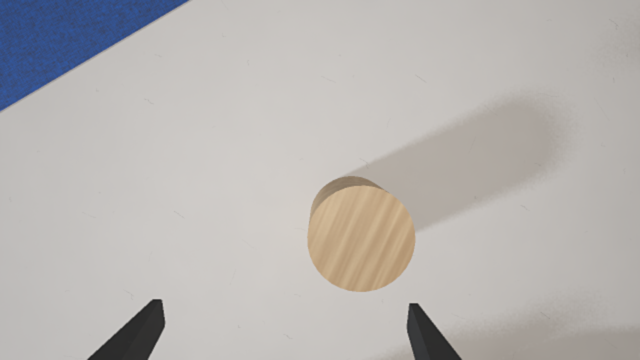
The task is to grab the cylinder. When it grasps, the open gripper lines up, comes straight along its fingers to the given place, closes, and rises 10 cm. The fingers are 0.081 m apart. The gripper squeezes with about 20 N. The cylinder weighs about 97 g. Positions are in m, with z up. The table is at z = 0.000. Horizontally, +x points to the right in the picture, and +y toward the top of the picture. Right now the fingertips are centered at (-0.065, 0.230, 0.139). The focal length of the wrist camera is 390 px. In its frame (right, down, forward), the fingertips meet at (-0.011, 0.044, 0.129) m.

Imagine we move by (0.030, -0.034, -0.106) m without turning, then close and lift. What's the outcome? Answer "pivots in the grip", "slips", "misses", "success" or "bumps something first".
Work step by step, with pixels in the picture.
Open fingertips: (283, 292) and (415, 294)
Their height above the table: 0.033 m
Way in: clear.
Between the pads: nothing. They close 0.008 m to the side of it.
Answer: misses

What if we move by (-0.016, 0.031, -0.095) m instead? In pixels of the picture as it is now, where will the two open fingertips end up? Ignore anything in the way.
(199, 188) and (342, 190)

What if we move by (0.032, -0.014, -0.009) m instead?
(265, 339) and (491, 342)

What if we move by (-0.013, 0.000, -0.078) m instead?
(197, 249) and (349, 251)

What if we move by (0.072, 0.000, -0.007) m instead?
(376, 303) and (607, 306)

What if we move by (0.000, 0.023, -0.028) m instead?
(189, 226) and (392, 229)

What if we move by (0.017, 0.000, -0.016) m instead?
(225, 293) and (442, 296)
